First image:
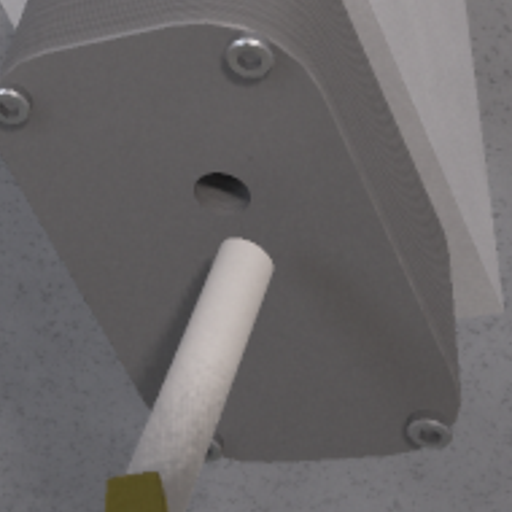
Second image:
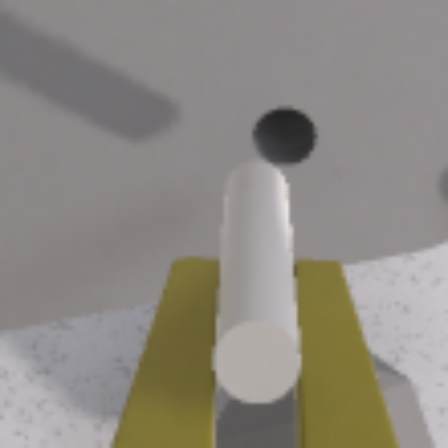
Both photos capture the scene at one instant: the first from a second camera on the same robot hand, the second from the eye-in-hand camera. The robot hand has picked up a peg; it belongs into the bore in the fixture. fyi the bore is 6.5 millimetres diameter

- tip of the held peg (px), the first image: x=246, y=258
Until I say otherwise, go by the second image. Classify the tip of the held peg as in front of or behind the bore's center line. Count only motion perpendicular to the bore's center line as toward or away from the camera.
behind
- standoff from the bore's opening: 6.3 mm
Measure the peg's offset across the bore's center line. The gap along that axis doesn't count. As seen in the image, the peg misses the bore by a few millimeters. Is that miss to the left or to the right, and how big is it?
To the left, 3.2 mm
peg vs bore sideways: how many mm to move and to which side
3.2 mm, right
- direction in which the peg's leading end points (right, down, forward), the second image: [0.03, -0.18, 0.98]
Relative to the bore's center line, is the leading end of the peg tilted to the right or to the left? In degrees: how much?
0°
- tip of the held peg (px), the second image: x=256, y=190
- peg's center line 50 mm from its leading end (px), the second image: x=257, y=360
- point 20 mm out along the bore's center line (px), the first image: x=201, y=347
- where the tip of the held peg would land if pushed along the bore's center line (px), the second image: x=254, y=162
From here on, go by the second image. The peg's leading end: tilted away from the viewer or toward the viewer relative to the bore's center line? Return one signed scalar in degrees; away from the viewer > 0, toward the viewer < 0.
14
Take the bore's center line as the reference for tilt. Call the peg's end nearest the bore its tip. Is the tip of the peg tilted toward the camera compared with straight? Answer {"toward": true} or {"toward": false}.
{"toward": false}
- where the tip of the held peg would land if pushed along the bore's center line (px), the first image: x=251, y=214
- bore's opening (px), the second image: x=284, y=137
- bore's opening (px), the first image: x=221, y=194
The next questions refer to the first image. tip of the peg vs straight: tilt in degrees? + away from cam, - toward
-5°
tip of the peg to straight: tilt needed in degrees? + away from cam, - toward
+5°
